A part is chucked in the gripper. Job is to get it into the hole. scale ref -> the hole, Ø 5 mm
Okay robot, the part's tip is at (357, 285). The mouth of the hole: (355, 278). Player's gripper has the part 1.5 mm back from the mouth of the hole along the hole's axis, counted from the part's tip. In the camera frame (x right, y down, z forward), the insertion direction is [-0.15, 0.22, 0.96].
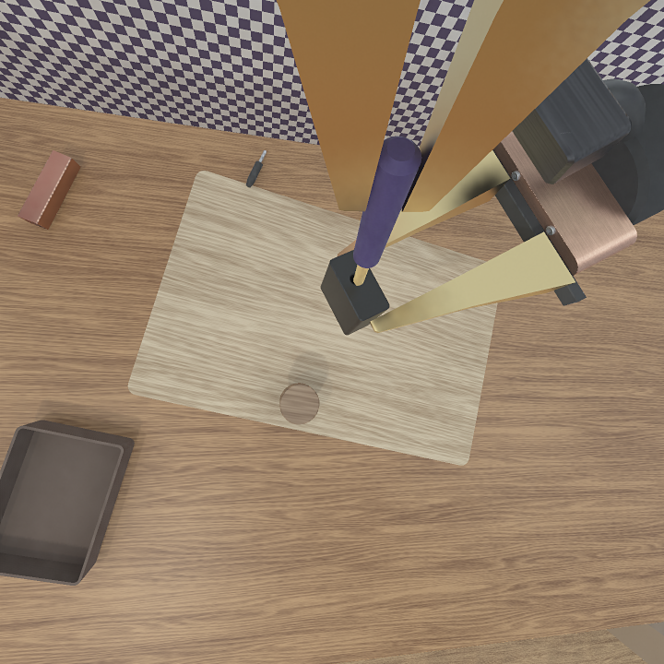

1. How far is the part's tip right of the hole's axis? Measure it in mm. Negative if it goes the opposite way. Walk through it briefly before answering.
Tip at (357, 285), hole at (355, 278)
Gap along the axis ≈ 1.5 mm
Pushed straight in, it lands at (356, 286)
Its miss has a component of 0.5 px right
Scale that way ≈ 2.12 px/mm
Offset = 0.5 / 2.12 = 0.2 mm
Answer: +0.2

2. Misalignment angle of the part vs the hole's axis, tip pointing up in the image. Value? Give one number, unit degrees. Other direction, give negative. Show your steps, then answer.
Tip at (357, 285)
50 mm back along its center line: (373, 234)
If it were straight, that would be at (391, 235)
The difference has a component of 0.6 px up in the image
At about 2.92 px/mm, that's 0.6 / 2.92 = 0.2 mm
Its rear end leans asin(0.2 / 50) = 0° that way
Answer: 0

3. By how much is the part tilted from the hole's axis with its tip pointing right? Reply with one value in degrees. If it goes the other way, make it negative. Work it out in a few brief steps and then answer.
Tip at (357, 285)
50 mm back along its center line: (373, 234)
If it were straight, that would be at (391, 235)
The difference has a component of 17.6 px left
At about 3.07 px/mm, that's 17.6 / 3.07 = 5.7 mm
Its rear end leans asin(5.7 / 50) = 7° that way, so its tip points right
Answer: +7

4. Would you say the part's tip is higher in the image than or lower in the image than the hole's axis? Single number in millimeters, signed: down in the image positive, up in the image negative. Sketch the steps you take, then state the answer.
Tip at (357, 285), hole at (355, 278)
Gap along the axis ≈ 1.5 mm
Pushed straight in, it lands at (356, 286)
Its miss has a component of 7.6 px down in the image
Scale that way ≈ 2.06 px/mm
Offset = 7.6 / 2.06 = 3.7 mm
Answer: +3.7
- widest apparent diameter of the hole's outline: 11 px
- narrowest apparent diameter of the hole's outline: 10 px
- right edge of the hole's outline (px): (361, 279)
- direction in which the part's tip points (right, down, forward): [-0.03, 0.23, 0.97]
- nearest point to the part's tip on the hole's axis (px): (356, 277)
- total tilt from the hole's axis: 7 deg
